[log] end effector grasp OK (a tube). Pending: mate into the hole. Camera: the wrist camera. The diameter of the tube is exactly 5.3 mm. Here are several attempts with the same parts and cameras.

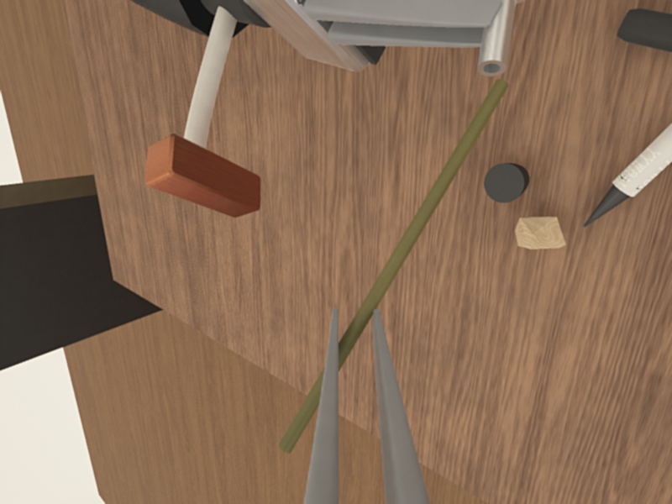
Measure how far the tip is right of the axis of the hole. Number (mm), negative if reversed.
+5
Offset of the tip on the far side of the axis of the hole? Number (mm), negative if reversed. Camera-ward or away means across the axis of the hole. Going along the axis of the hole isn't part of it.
-7
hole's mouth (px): (491, 68)

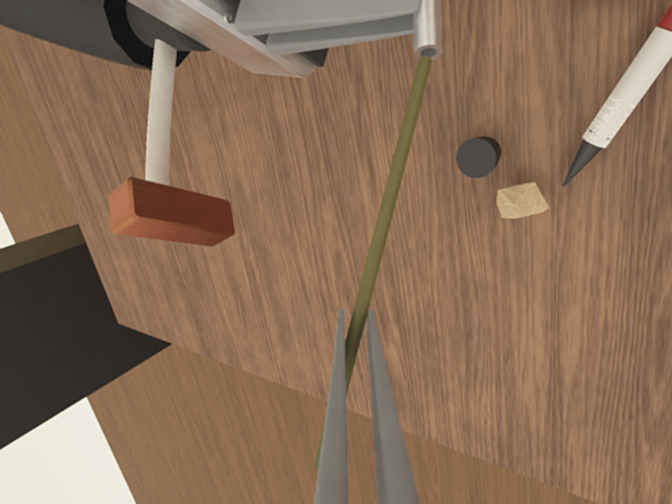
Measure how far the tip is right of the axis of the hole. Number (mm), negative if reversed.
-1
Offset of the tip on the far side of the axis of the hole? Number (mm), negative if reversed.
-1
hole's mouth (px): (428, 53)

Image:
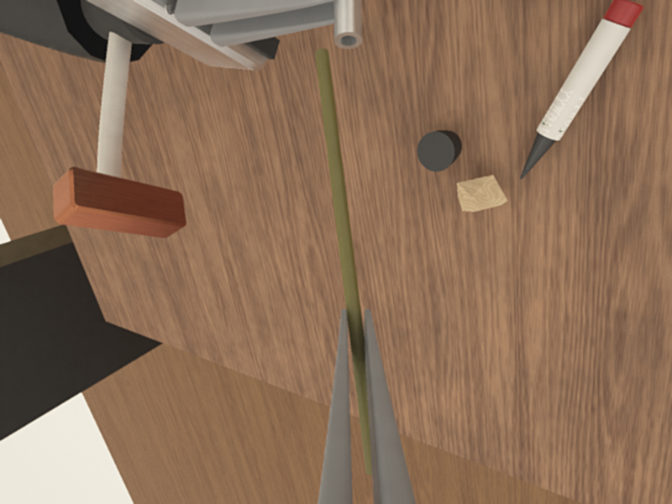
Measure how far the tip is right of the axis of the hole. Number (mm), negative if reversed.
-10
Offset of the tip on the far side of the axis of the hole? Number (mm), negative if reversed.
-2
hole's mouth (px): (348, 40)

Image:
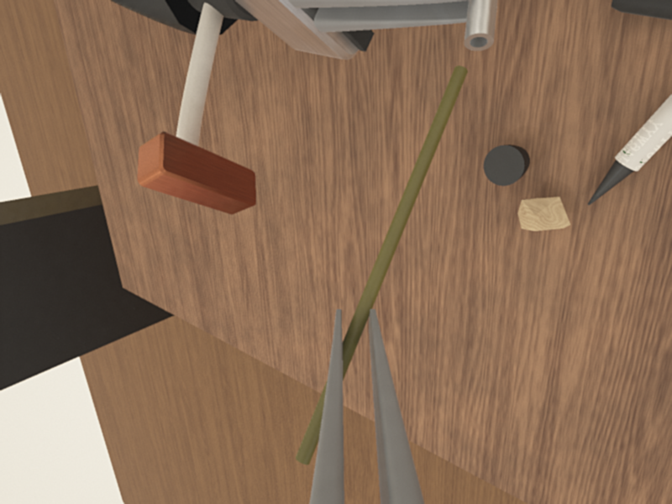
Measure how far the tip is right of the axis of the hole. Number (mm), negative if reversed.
-5
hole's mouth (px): (478, 42)

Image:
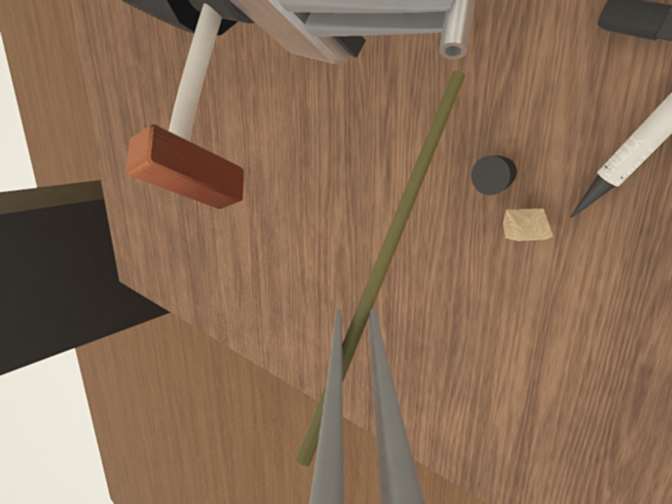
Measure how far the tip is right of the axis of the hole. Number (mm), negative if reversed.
+4
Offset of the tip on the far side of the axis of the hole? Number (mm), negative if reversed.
-3
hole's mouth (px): (452, 51)
